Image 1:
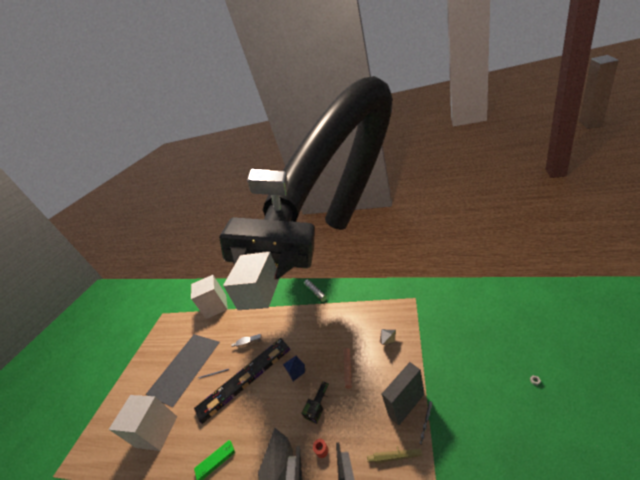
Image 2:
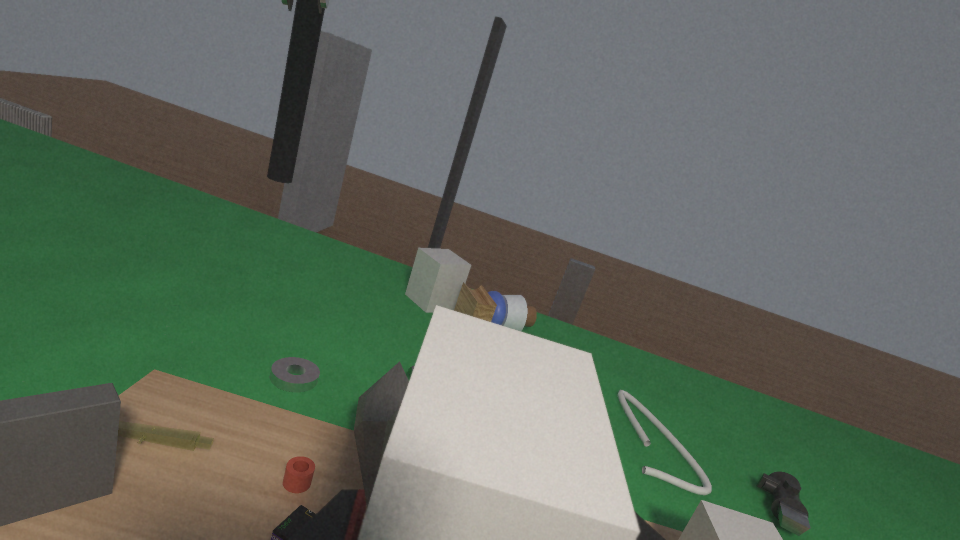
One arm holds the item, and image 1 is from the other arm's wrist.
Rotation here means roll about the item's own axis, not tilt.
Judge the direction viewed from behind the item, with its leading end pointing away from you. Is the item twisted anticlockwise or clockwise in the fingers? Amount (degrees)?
17.2 degrees clockwise
